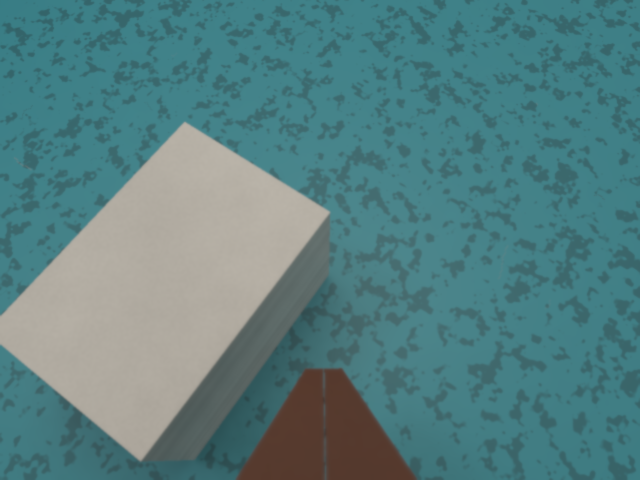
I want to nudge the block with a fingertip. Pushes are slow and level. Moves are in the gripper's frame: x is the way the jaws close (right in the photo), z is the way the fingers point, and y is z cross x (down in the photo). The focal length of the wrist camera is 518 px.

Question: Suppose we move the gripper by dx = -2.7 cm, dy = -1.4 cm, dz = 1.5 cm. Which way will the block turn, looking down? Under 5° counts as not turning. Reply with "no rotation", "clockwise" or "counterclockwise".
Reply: no rotation

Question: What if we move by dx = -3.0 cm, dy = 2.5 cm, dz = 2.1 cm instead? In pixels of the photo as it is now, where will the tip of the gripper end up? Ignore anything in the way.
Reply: (216, 416)

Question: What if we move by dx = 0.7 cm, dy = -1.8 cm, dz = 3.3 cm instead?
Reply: (347, 258)

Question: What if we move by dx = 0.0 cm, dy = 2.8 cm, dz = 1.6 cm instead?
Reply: (324, 435)

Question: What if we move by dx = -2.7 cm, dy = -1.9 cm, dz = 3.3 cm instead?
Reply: (221, 255)
